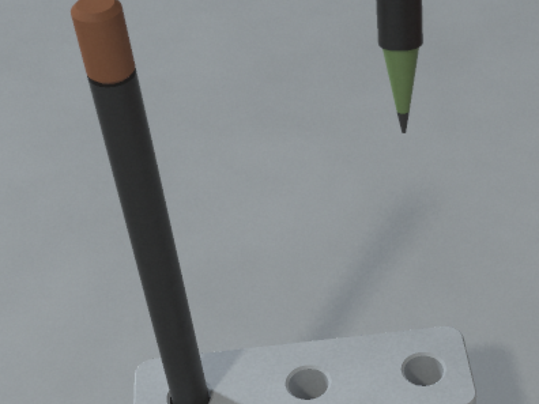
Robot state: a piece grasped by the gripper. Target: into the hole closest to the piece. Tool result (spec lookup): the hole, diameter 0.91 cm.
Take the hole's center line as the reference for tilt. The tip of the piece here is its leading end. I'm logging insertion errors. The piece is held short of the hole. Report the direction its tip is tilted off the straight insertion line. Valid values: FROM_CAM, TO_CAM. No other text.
TO_CAM
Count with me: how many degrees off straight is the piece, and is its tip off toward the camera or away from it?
12 degrees, toward the camera.
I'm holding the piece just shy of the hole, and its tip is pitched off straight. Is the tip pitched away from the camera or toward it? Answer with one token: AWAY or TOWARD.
TOWARD
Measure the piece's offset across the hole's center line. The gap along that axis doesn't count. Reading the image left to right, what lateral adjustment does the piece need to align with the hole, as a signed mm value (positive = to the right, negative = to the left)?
+3.7 mm
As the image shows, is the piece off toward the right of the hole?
No
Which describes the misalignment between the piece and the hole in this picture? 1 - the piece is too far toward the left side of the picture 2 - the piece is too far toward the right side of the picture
1
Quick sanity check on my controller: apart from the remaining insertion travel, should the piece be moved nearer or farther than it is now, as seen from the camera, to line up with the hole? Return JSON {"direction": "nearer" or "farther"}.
{"direction": "nearer"}
